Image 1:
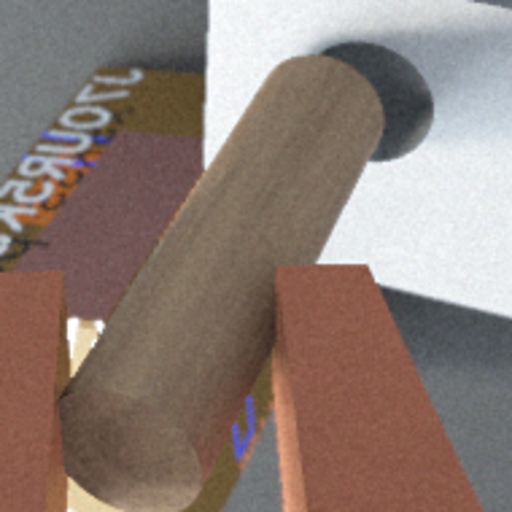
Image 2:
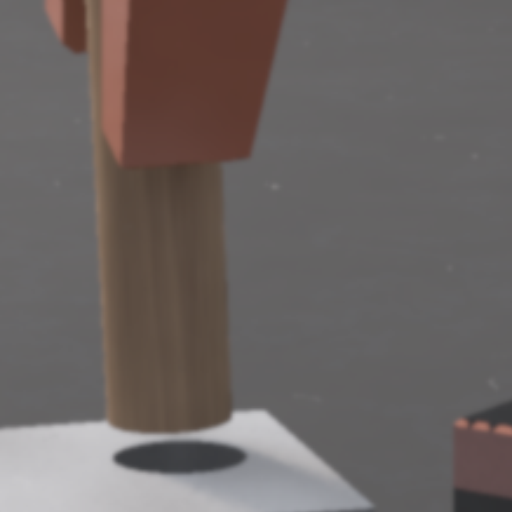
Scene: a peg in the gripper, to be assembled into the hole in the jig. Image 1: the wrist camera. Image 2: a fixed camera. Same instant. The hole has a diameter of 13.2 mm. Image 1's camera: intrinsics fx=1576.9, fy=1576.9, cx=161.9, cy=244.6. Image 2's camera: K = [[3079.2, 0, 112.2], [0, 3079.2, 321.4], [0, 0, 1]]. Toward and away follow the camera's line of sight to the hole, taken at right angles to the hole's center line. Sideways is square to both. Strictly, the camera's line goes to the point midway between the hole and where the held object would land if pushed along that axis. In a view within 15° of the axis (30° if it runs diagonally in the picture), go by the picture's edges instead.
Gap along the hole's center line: 3 mm
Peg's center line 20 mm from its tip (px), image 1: (249, 234)
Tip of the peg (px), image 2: (170, 419)
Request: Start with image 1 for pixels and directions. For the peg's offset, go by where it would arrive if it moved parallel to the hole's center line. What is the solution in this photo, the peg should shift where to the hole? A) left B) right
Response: B
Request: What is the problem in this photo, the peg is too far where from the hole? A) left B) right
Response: A
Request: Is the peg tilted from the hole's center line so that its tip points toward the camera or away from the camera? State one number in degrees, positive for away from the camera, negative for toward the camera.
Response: -2
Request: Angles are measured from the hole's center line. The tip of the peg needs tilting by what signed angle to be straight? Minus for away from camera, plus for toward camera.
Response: -2°
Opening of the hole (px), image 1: (365, 103)
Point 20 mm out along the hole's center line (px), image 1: (301, 219)
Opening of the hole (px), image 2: (179, 456)
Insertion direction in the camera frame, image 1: [0.37, -0.56, 0.74]
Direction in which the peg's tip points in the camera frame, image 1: [0.37, -0.58, 0.72]
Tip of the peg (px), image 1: (320, 111)
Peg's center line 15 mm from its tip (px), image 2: (163, 268)
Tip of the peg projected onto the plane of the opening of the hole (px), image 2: (170, 448)
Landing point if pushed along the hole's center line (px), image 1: (329, 96)
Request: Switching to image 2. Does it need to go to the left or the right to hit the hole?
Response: right
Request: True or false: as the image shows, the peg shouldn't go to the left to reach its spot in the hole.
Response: True
